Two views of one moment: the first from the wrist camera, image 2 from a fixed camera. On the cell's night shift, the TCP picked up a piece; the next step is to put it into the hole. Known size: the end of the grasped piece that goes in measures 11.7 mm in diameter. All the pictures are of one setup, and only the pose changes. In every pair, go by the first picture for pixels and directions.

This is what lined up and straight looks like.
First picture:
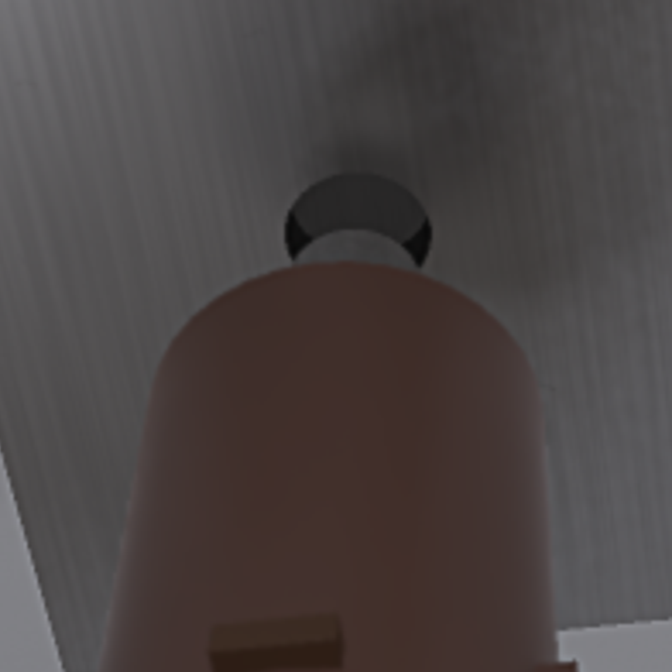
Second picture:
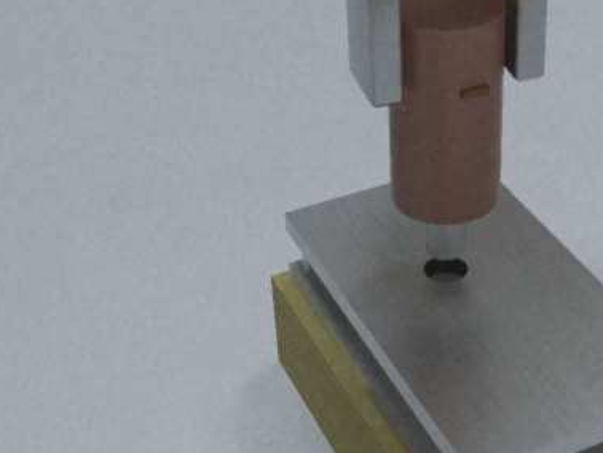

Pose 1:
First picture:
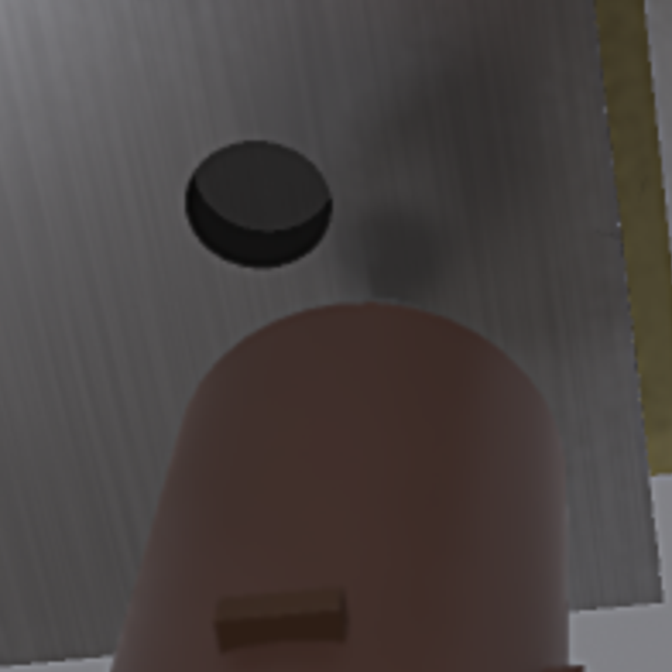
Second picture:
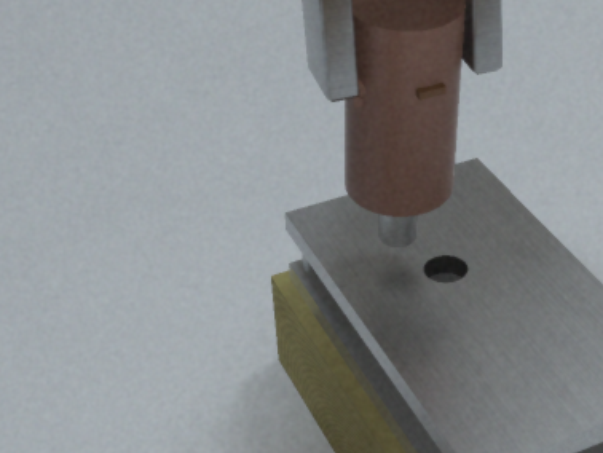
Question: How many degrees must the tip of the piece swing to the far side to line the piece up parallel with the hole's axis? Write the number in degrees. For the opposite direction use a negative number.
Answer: -4
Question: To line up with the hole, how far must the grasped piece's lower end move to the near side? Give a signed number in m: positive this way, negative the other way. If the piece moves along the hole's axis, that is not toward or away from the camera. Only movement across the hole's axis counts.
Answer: 0.0088
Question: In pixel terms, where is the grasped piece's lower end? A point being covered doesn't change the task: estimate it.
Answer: [385, 353]
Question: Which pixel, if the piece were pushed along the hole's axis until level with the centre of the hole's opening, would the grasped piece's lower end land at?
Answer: [389, 303]

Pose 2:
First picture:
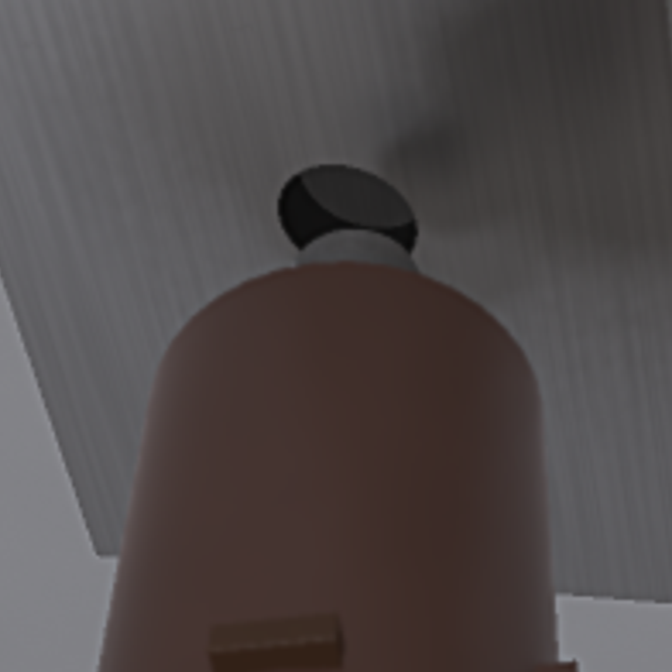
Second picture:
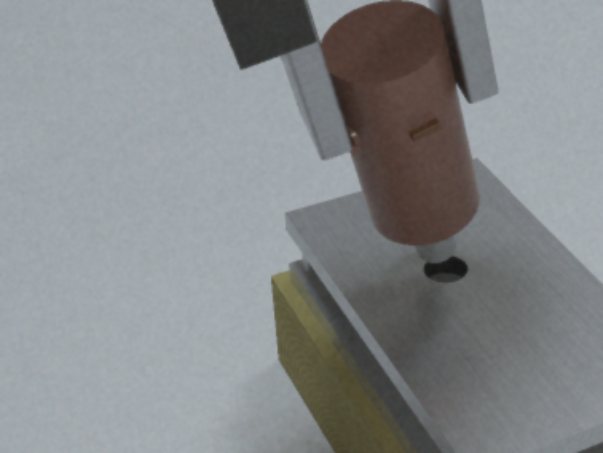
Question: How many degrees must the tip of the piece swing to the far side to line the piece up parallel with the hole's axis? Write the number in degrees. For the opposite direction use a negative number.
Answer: -12
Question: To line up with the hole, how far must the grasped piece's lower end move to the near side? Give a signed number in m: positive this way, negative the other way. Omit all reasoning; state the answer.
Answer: -0.0032
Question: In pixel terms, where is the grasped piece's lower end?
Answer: [355, 282]
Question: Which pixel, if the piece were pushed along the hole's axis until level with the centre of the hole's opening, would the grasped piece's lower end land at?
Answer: [383, 208]

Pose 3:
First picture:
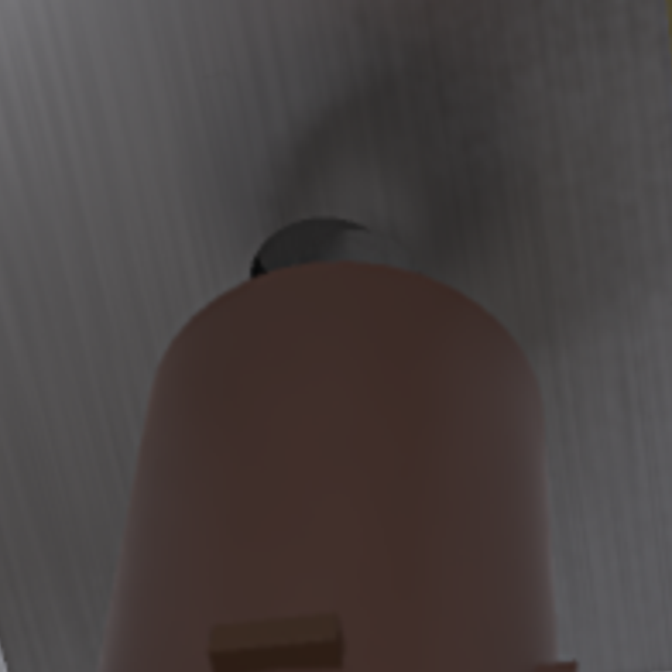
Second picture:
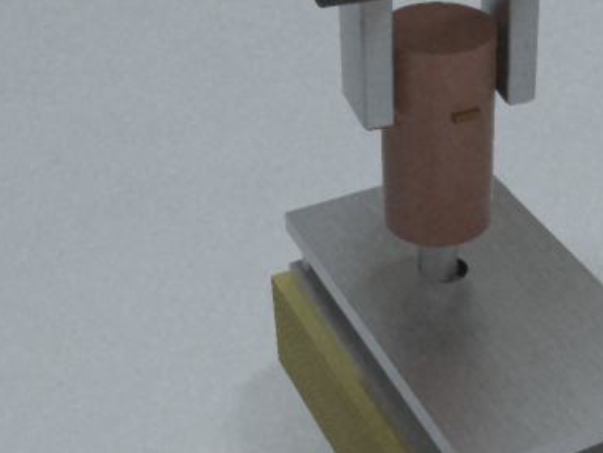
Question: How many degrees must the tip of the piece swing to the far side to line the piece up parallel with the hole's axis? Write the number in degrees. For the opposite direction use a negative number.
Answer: 1
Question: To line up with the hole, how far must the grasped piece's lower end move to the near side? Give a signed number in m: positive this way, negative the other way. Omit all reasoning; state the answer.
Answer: -0.0003
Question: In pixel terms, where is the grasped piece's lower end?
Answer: [355, 282]
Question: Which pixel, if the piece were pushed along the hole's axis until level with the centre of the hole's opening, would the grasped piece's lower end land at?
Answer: [355, 280]

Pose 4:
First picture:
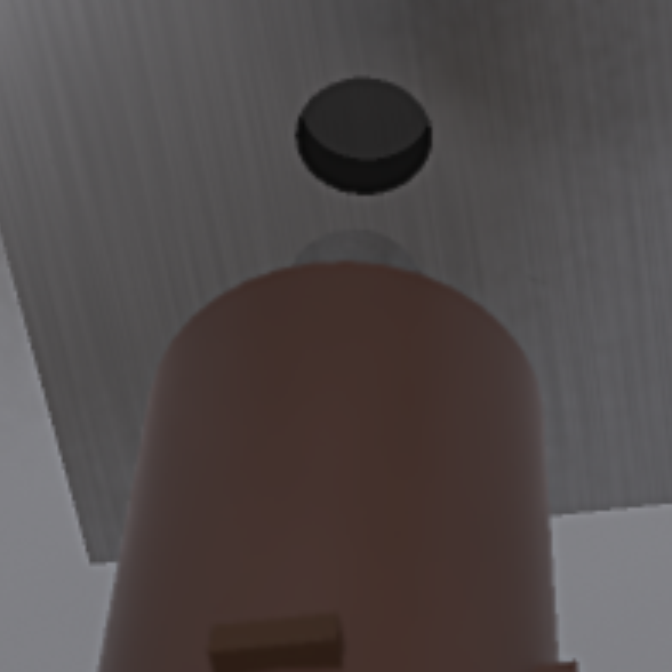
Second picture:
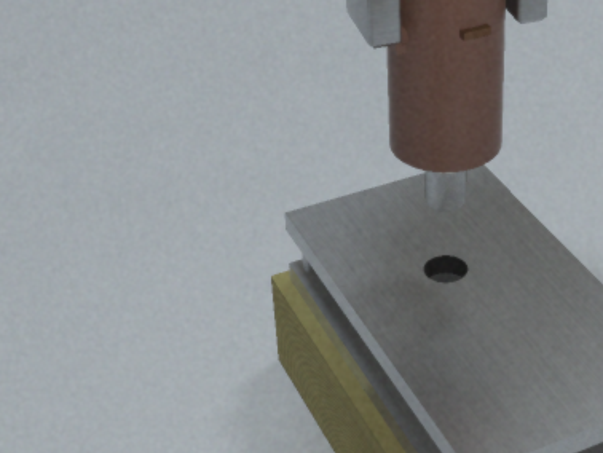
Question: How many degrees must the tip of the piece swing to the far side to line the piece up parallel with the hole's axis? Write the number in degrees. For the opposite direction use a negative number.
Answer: 0
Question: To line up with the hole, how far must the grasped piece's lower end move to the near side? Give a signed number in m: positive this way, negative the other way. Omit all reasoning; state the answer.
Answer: -0.0002
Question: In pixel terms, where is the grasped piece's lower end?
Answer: [355, 282]
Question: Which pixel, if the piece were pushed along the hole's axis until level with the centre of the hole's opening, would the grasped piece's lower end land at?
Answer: [364, 135]

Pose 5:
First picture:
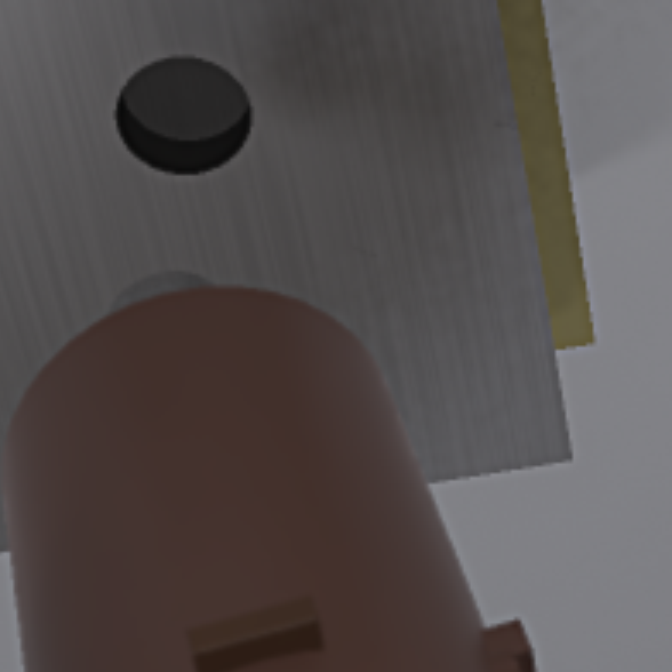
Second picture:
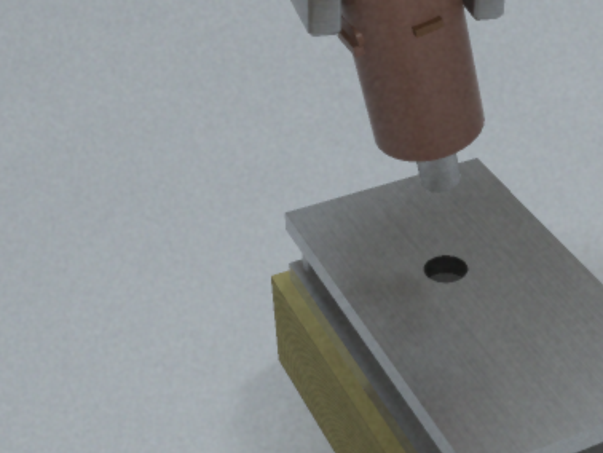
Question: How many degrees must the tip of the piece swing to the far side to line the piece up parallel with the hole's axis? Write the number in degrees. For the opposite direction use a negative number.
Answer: -4
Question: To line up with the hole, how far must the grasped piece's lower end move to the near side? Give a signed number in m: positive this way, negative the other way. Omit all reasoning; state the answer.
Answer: 0.0046
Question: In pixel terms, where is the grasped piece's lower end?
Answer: [168, 326]
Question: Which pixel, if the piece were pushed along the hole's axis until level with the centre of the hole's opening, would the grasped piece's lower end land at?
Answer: [184, 157]
